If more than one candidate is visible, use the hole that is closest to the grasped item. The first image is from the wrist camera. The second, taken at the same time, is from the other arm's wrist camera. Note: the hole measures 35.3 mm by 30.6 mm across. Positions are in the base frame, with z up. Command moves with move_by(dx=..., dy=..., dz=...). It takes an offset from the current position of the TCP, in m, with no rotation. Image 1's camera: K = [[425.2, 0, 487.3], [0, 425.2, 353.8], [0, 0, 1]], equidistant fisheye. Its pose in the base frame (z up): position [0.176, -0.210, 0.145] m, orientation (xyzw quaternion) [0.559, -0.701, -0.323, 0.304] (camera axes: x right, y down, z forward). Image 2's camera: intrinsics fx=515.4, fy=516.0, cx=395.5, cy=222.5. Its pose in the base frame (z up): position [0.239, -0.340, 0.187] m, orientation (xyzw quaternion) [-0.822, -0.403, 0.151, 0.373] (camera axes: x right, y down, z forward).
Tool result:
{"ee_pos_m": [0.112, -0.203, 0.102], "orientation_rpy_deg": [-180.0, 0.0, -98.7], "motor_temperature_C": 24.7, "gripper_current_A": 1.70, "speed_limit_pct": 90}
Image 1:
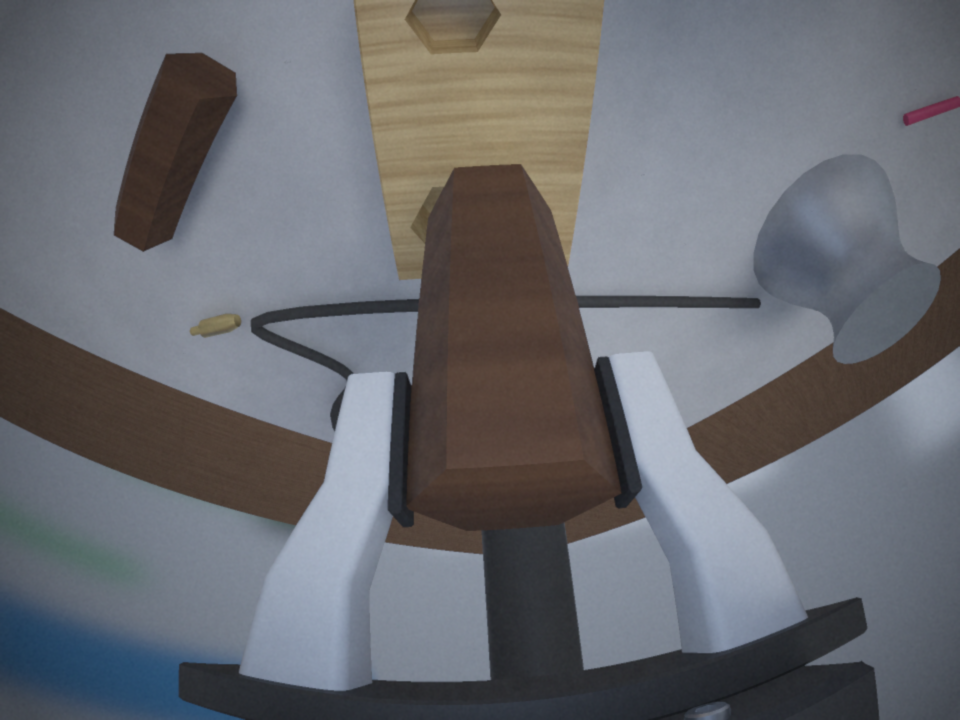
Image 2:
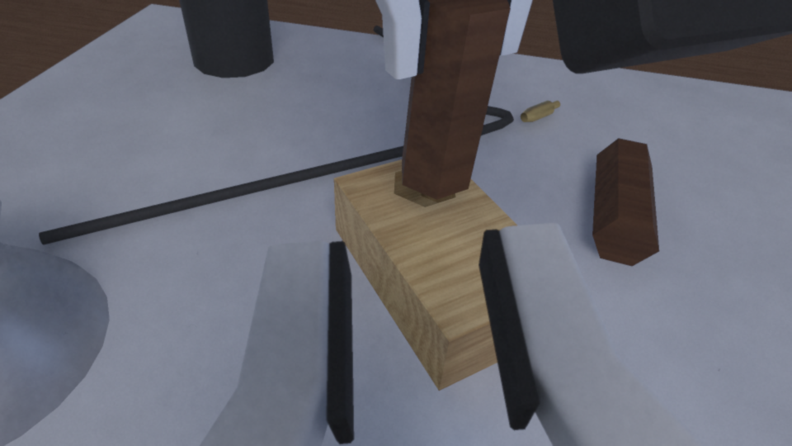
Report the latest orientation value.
[-180.0, 0.0, -98.7]

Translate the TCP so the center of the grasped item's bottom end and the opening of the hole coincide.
move_by(dx=-0.016, dy=0.011, dz=-0.021)

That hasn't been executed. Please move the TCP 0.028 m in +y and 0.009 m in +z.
move_by(dx=0.000, dy=0.028, dz=0.009)
